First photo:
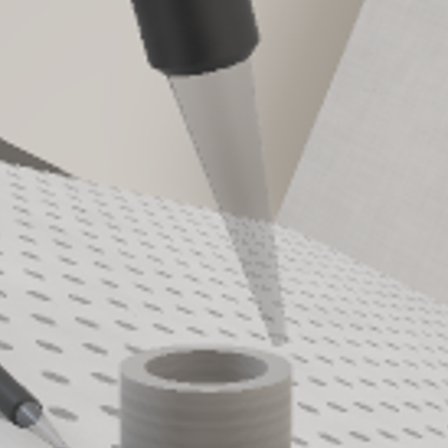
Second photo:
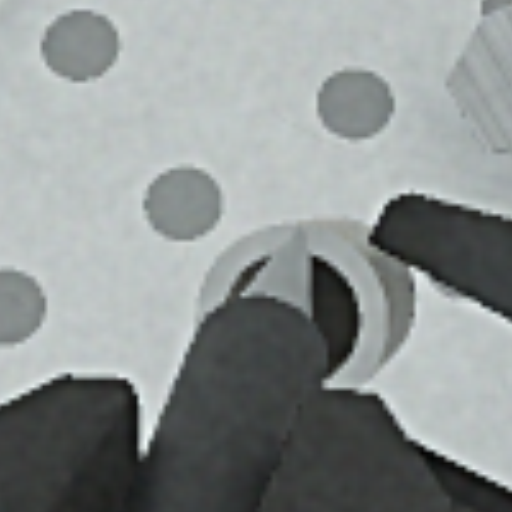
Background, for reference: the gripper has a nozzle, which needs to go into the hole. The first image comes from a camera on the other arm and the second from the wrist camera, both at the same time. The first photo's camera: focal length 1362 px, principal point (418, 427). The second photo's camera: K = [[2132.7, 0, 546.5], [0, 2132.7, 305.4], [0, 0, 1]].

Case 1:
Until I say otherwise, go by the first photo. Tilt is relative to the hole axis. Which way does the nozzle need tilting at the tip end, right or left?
Left
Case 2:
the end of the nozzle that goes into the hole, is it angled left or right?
right
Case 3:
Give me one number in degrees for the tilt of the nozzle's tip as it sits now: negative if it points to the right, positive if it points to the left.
-15°
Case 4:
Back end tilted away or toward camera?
toward
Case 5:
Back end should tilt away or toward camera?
away
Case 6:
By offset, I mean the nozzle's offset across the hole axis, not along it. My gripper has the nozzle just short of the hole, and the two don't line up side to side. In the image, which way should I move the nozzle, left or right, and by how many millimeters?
Left, 6 mm
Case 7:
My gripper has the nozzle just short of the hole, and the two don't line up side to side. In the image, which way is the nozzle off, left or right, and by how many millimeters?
Right, 6 mm
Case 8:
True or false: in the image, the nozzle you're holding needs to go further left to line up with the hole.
True
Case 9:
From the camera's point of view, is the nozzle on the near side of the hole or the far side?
The far side.
